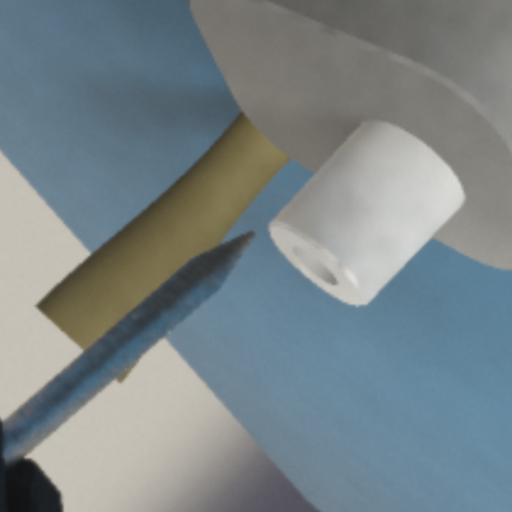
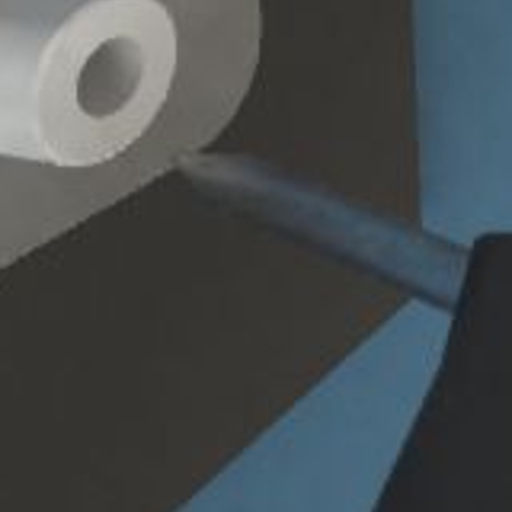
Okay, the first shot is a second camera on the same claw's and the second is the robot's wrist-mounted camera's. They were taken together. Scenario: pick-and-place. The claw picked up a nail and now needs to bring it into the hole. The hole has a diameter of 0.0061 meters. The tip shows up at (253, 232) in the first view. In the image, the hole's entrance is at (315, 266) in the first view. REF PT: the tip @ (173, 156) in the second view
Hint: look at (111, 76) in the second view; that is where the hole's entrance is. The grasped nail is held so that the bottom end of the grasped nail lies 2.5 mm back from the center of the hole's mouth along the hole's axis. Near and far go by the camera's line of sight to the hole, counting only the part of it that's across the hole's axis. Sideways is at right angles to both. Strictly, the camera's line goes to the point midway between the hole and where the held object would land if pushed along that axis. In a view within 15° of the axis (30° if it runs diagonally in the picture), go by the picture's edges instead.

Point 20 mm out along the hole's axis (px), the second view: (309, 104)
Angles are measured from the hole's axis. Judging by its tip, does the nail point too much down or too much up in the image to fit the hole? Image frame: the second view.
up
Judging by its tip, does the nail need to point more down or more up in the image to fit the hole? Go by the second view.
down
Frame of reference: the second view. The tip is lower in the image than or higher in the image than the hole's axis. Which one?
Lower
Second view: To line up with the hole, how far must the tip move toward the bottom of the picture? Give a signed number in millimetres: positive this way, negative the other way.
-5
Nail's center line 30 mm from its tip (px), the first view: (28, 426)
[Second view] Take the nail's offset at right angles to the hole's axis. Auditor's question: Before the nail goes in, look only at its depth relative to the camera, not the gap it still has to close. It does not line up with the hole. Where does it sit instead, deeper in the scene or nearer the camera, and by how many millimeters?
Deeper in the scene, 7 mm
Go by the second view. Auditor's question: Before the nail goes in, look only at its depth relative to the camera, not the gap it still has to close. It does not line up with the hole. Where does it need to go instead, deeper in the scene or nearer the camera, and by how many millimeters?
Nearer the camera, 7 mm
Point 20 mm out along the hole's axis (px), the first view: (182, 408)
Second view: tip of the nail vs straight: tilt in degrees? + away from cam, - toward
-6°
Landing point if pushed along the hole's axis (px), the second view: (150, 152)
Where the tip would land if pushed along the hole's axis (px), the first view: (271, 213)
